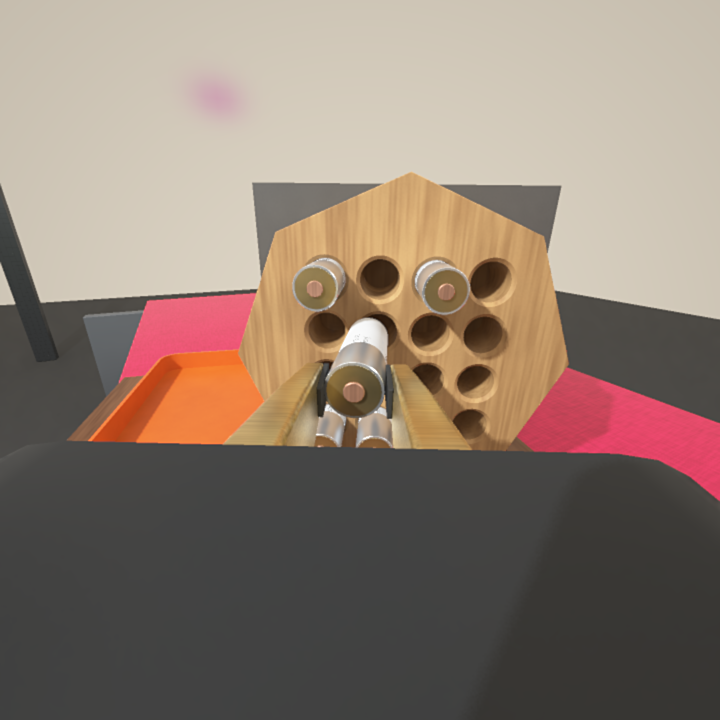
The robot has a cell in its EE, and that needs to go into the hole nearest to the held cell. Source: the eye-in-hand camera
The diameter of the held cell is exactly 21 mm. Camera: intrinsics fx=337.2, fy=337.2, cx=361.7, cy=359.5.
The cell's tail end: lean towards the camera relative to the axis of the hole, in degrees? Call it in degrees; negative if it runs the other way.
+2
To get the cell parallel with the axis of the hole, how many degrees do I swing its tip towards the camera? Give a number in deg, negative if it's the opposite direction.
+2
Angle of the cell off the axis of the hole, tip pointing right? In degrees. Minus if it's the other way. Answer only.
+2
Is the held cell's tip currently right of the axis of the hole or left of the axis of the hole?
Left
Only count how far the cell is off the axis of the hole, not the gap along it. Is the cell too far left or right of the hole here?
left
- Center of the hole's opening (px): [378, 333]
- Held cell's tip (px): [367, 337]
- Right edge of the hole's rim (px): [397, 334]
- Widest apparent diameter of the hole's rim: 38 px
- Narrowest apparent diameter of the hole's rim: 36 px
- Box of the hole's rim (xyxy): [359, 314, 397, 351]
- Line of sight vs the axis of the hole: 17 deg
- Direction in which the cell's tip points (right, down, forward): [0.08, -0.33, 0.94]
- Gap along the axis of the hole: 9.9 mm
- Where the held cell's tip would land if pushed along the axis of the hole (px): [368, 331]
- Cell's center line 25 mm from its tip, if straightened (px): [366, 353]
